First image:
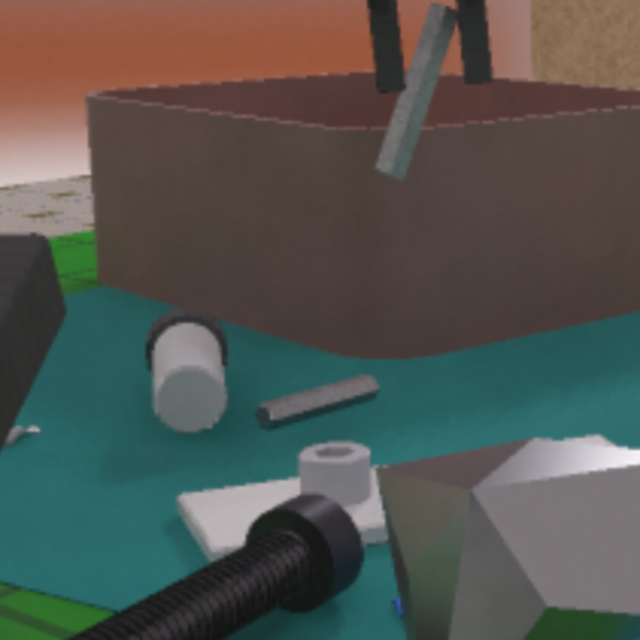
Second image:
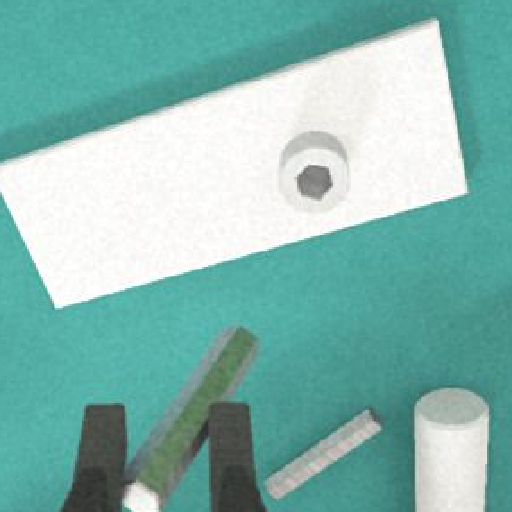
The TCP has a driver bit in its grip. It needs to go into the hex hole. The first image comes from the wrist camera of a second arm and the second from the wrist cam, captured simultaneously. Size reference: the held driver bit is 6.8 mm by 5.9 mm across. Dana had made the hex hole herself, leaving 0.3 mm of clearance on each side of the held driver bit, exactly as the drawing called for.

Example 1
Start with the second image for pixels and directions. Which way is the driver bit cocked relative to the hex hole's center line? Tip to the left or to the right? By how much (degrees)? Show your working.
Tip at (241, 341)
30 mm back along its center line: (152, 476)
If it were straight, that would be at (232, 466)
The difference has a component of 83.3 px to the left
At about 7.88 px/mm, that's 83.3 / 7.88 = 10.6 mm
Its rear end leans asin(10.6 / 30) = 21° that way, so its tip points to the right
=> 21° right
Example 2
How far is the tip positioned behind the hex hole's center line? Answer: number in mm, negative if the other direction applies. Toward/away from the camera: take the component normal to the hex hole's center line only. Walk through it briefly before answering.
The second image: tip at (241, 341), hex hole at (314, 181)
The first image: tip at (388, 175), hex hole at (334, 452)
Let g be the gap along the axis, d the offset away from the second image's camera, and s the offset to the right in the second image
s ≈ -12.5 mm
In the second image it looks 21.7 mm out along the axis: 0.37 g + 0.93 d + 0.09 s = 21.7
In the first image it looks 52.9 mm out along the axis: 0.96 g + 0.3 d = 52.9
Solving: g = 54.2 mm, d = 3.0 mm
=> 3.0
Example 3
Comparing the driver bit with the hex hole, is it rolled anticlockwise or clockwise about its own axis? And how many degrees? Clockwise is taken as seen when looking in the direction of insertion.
18° clockwise
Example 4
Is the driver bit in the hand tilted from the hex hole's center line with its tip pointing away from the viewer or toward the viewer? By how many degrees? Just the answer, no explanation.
7° toward
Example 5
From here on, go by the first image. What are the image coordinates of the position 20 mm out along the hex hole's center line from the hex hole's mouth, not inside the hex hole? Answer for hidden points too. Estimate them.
(330, 354)
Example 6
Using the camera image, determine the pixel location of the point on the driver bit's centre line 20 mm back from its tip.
(421, 78)
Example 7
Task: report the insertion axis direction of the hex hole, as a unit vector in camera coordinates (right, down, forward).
[0.01, 0.98, 0.19]
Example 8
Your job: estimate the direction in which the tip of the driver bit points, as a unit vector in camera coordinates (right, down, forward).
[-0.32, 0.95, 0.02]
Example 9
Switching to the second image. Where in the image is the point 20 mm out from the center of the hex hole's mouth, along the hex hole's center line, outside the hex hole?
(318, 224)
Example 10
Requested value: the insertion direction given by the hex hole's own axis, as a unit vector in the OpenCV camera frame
[0.09, -0.59, 0.80]
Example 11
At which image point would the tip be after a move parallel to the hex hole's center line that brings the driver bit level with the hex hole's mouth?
(250, 199)
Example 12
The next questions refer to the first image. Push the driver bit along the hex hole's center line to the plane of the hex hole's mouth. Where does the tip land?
(397, 443)
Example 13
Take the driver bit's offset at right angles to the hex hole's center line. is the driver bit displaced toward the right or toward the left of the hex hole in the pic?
toward the right
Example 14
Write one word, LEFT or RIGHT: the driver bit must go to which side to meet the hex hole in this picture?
LEFT
